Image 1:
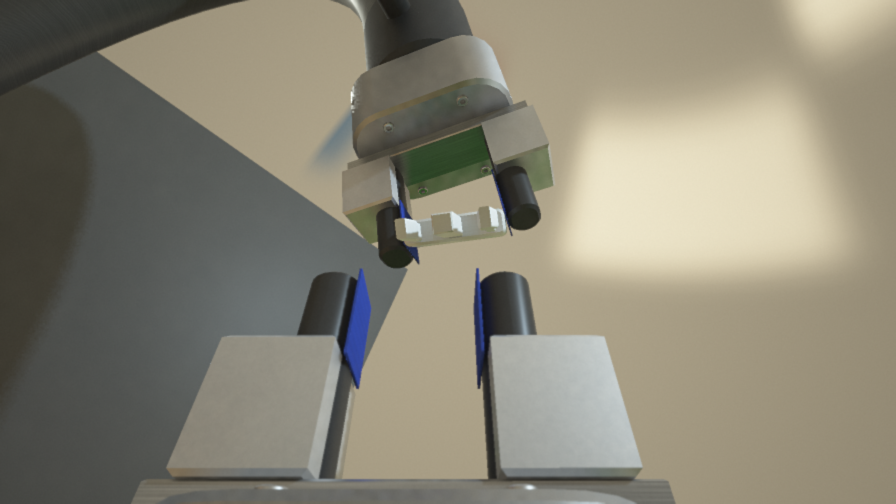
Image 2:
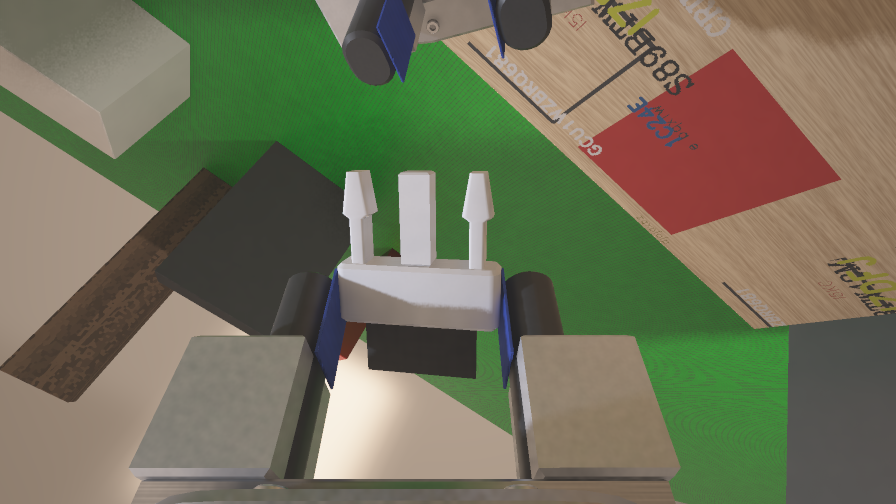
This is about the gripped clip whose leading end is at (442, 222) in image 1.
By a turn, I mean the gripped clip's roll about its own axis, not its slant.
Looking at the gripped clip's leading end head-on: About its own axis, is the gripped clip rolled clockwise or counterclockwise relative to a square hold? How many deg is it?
Clockwise, 9.6 deg
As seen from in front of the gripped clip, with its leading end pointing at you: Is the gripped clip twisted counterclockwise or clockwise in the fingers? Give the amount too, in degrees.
Clockwise, 9.6 deg
